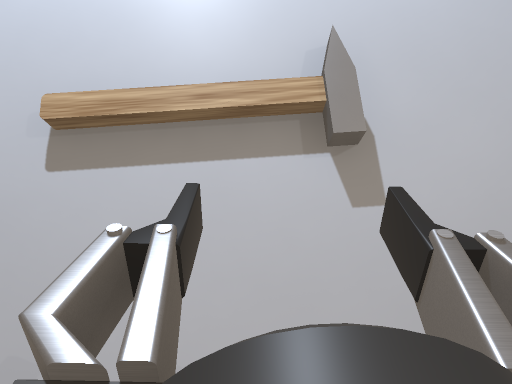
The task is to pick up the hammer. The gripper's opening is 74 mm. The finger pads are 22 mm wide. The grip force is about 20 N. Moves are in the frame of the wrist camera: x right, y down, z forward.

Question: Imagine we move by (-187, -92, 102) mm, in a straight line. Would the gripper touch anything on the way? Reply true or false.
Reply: false

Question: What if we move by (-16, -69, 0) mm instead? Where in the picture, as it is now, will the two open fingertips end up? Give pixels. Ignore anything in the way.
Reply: (161, 37) and (343, 40)

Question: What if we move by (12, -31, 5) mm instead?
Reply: (231, 132) and (408, 135)

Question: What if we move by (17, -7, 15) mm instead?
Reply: (243, 189) and (409, 191)

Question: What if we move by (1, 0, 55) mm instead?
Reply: (217, 203) and (350, 205)
